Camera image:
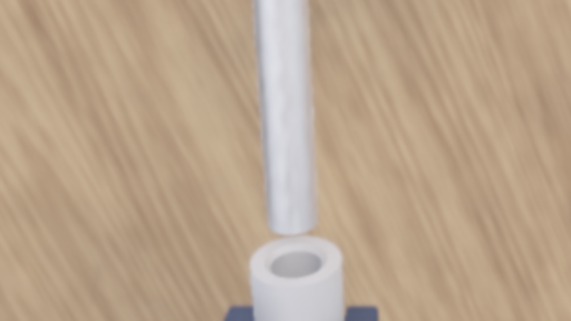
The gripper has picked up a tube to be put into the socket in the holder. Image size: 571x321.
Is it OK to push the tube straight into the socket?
Yes. It's lined up and straight, so guide it straight in.
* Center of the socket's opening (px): (295, 260)
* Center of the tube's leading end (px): (292, 221)
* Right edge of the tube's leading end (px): (318, 219)
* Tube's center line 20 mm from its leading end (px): (286, 112)
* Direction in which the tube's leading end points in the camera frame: [0.00, 0.94, 0.34]
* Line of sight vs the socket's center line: 57 deg
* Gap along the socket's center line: 7.6 mm
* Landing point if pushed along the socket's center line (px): (295, 259)
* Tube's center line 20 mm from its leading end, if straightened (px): (286, 112)
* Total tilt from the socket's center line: 0 deg
